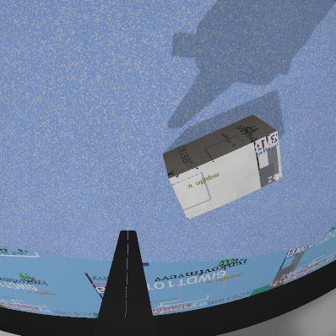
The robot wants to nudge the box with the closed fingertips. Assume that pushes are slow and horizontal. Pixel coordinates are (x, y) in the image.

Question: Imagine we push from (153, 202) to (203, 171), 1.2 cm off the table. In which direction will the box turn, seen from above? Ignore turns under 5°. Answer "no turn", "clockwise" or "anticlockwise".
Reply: no turn
